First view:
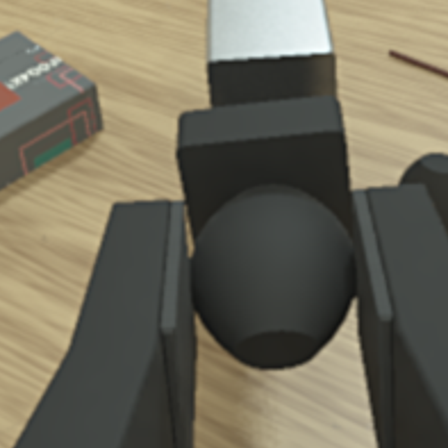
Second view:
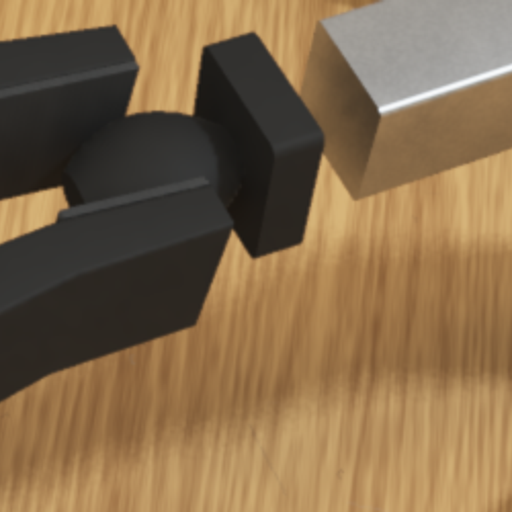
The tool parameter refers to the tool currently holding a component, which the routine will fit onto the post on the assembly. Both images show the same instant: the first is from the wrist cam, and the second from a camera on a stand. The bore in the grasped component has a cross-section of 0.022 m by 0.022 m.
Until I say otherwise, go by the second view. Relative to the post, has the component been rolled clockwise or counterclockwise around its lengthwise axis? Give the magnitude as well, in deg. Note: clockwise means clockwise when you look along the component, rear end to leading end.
3° counterclockwise
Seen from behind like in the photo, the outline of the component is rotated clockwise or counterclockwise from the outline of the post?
counterclockwise
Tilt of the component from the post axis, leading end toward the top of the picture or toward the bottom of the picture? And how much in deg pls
1° down
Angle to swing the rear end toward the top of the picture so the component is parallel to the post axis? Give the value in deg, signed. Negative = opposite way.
-1
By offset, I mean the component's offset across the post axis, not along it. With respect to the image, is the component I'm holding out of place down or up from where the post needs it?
down
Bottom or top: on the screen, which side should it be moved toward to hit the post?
top
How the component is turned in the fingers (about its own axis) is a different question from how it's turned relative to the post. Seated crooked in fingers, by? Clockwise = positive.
-3°
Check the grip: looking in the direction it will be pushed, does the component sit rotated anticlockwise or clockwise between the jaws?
It sits rotated anticlockwise between the jaws.
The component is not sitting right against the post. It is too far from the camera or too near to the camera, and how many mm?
Too far from the camera, by 4.7 mm.
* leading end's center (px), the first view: (266, 165)
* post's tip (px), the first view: (274, 108)
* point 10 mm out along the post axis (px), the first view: (277, 149)
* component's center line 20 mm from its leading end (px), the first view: (272, 264)
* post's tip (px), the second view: (336, 112)
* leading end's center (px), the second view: (278, 138)
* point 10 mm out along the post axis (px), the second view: (278, 131)
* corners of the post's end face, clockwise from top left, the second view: (317, 17), (382, 113), (355, 204), (295, 111)
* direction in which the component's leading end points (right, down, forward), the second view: [0.93, -0.32, 0.17]
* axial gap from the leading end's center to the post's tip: 8.3 mm
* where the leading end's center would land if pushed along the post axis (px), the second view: (326, 123)
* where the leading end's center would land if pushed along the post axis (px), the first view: (264, 131)
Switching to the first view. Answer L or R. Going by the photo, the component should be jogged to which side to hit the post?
R
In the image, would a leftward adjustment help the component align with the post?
No
